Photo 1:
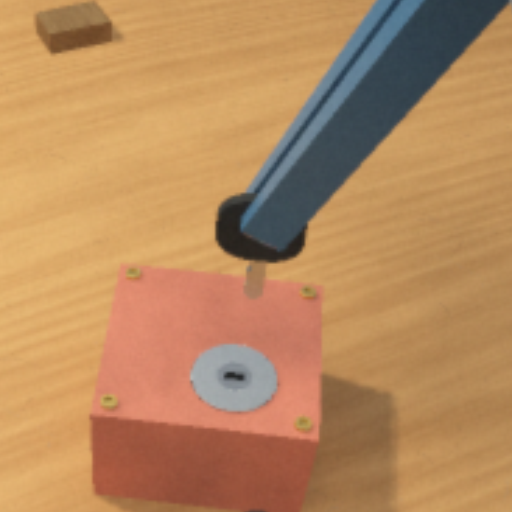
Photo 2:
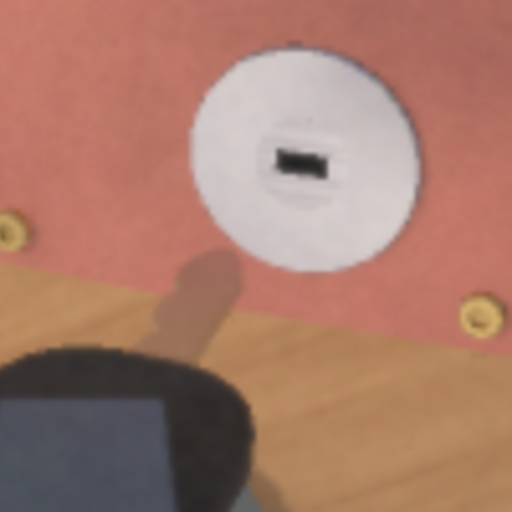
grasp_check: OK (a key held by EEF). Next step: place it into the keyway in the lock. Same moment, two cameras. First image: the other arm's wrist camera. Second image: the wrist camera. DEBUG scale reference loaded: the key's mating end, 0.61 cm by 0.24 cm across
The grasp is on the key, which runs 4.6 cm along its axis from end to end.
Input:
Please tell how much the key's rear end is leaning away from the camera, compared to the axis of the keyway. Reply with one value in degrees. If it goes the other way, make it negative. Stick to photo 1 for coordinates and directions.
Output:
-8
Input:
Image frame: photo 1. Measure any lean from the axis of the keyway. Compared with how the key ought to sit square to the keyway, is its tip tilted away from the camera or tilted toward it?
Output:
Away from the camera
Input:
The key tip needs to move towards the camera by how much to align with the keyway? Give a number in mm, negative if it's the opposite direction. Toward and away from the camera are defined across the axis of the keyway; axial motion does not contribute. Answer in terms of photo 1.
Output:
3.3
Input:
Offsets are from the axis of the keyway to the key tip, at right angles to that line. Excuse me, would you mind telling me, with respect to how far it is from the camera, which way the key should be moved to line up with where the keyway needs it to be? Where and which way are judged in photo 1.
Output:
Nearer the camera
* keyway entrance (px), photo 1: (234, 376)
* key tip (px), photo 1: (252, 296)
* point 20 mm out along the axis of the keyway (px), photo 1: (239, 336)
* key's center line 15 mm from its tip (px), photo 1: (256, 267)
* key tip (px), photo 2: (225, 258)
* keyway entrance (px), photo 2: (301, 164)
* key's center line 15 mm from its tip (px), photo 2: (171, 339)
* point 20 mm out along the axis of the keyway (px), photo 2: (250, 226)
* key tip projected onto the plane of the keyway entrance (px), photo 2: (322, 142)
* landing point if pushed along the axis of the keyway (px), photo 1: (242, 369)
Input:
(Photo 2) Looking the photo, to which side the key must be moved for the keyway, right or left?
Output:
Left
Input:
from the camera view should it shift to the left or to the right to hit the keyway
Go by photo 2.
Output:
to the left
